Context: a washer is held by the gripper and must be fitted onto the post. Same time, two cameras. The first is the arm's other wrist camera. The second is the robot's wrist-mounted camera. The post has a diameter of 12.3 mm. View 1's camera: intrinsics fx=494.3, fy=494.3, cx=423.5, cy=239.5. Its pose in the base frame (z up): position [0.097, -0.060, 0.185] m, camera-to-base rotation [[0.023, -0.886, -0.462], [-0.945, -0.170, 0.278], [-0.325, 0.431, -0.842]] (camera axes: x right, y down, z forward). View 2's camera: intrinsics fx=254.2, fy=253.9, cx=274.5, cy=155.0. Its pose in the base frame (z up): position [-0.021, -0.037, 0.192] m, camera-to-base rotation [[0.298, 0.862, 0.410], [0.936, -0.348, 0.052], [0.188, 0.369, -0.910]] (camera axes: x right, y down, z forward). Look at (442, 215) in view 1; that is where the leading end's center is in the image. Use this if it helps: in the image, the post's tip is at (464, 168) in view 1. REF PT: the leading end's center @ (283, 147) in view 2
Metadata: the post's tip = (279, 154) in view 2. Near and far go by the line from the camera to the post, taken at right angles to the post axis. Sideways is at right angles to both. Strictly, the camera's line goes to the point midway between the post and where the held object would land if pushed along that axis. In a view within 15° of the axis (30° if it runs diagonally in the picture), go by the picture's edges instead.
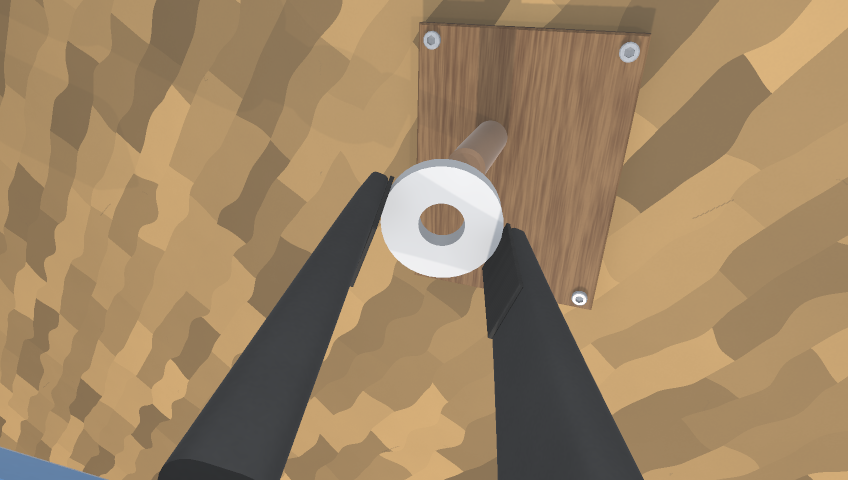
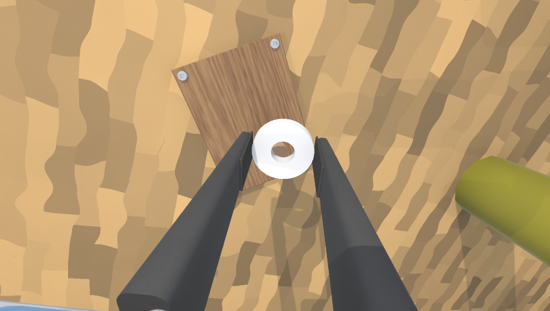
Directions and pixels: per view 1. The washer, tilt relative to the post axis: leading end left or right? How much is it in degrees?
left, 15°
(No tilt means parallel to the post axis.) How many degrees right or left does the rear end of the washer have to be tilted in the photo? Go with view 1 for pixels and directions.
15° left.
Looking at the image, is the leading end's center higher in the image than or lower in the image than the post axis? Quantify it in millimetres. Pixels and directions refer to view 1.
lower, 9.9 mm
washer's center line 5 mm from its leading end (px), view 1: (441, 222)
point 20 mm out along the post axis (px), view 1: (446, 191)
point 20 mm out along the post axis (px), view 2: (286, 167)
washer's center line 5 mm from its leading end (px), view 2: (282, 151)
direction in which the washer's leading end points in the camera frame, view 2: [0.06, -0.45, 0.89]
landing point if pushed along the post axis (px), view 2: (278, 139)
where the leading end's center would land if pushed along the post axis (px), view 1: (455, 197)
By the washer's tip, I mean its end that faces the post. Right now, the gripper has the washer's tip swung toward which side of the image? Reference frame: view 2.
Right
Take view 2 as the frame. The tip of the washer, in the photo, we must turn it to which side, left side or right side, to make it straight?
left
